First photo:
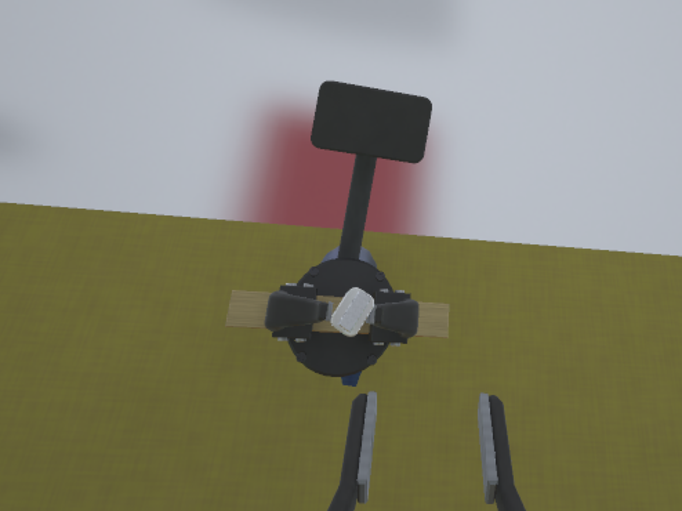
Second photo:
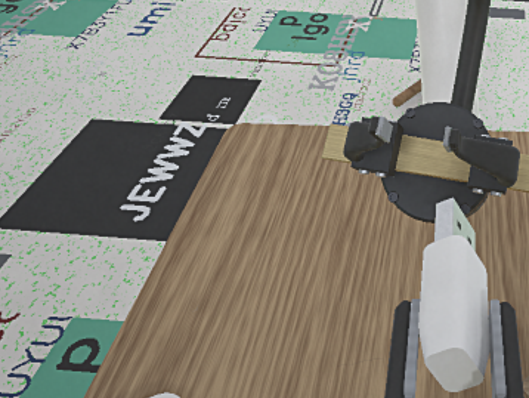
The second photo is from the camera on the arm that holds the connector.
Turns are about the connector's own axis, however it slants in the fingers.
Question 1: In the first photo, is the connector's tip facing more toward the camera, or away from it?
toward
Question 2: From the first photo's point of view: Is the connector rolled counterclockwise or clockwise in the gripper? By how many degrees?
clockwise, 28°
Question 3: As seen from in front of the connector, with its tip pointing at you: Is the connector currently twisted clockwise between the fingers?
yes
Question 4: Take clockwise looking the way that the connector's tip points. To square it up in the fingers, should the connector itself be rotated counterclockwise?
no
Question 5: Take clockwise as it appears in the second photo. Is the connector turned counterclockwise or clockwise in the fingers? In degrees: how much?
counterclockwise, 28°
